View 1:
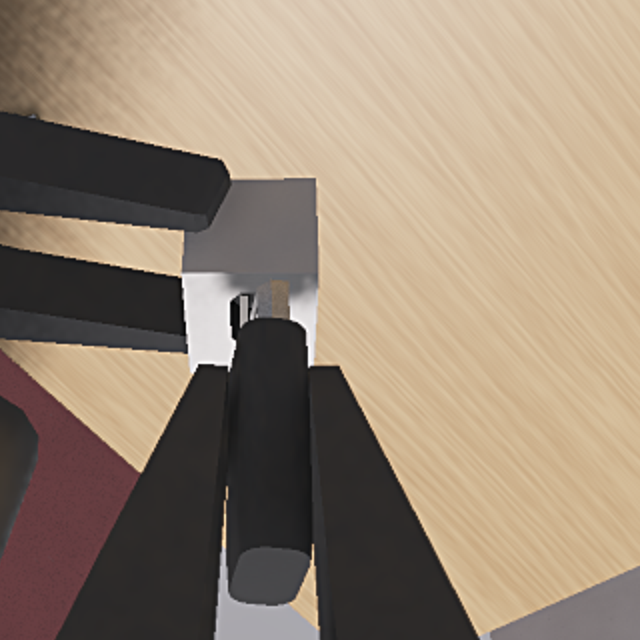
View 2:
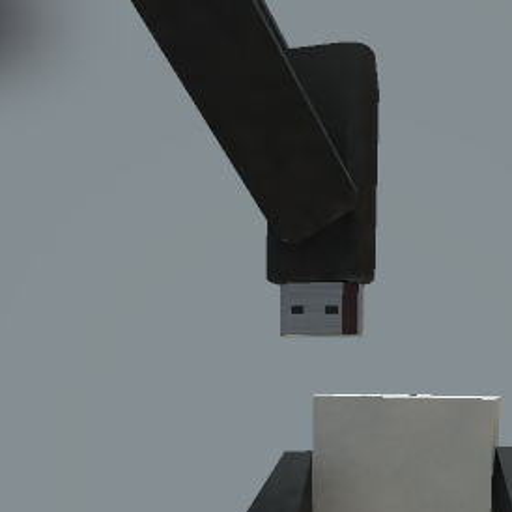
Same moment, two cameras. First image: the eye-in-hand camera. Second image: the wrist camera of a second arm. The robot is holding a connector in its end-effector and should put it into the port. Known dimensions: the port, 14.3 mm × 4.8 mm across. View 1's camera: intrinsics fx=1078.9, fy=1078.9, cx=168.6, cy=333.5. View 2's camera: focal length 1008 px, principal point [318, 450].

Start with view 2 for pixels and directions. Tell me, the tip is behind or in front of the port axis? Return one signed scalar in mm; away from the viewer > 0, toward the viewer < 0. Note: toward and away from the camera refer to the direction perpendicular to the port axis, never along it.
6.4
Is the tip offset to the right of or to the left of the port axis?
Left
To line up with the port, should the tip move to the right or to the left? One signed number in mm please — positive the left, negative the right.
-13.6
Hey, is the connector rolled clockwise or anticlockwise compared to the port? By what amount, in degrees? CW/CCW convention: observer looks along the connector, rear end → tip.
Clockwise, 10 deg
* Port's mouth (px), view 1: [243, 320]
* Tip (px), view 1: [266, 307]
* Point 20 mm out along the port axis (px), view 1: [241, 414]
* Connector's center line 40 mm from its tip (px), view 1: [268, 533]
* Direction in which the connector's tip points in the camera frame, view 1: [0.05, -0.77, 0.63]
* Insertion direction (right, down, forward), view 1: [0.06, -0.77, 0.63]
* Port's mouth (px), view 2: [400, 395]
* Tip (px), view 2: [318, 336]
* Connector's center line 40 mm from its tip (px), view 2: [323, 94]
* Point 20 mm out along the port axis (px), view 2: [403, 270]
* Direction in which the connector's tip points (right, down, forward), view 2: [-0.02, 1.00, 0.05]
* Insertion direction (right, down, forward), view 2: [-0.02, 1.00, 0.06]
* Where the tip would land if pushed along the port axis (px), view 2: [317, 393]
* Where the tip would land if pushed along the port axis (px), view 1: [266, 263]
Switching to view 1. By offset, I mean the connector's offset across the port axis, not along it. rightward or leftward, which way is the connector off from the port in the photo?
rightward
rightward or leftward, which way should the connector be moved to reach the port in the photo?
leftward
